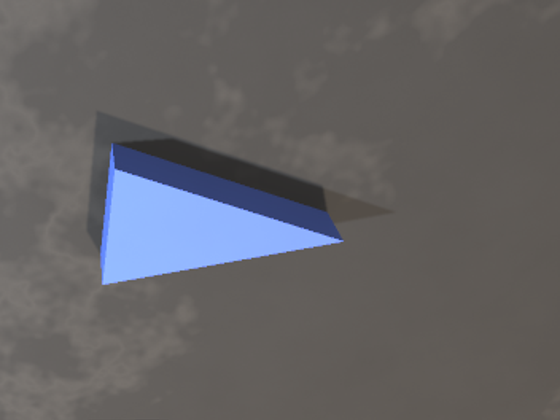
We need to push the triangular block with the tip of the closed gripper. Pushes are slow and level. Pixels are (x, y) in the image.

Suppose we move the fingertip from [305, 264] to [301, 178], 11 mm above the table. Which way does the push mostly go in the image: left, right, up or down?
up

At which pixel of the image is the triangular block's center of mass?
[183, 219]

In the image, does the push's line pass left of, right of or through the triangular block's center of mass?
Right of it

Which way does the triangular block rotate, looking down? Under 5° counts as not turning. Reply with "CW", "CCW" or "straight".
CCW
